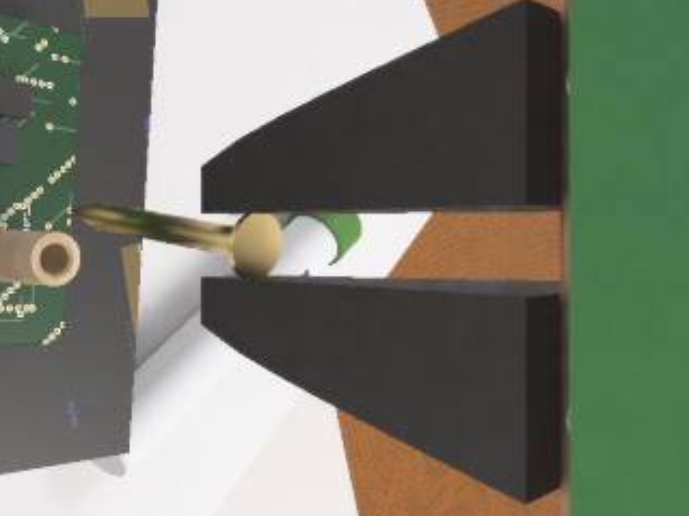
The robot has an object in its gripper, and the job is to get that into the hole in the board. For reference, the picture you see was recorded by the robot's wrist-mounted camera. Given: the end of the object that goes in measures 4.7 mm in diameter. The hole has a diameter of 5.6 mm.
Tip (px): (74, 211)
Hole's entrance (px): (56, 259)
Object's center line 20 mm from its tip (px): (152, 225)
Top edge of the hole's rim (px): (57, 243)
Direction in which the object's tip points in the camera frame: [-0.85, -0.13, 0.51]
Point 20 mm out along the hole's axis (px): (131, 264)
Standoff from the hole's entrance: 2 mm
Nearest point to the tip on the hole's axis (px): (63, 259)
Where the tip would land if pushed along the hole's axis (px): (67, 210)
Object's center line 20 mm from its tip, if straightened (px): (150, 212)

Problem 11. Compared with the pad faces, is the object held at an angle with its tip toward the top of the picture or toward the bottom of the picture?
Up

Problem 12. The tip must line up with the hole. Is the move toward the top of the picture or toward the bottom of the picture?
Down

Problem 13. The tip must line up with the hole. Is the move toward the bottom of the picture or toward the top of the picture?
Down

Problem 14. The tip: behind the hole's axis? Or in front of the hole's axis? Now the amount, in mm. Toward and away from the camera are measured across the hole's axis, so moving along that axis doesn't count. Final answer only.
2 mm behind

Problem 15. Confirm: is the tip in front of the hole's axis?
No

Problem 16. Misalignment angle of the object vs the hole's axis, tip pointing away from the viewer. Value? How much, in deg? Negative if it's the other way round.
-1

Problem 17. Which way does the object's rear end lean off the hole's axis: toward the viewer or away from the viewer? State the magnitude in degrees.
1° away

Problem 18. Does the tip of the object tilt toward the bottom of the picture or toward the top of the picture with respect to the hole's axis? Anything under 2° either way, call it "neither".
Up
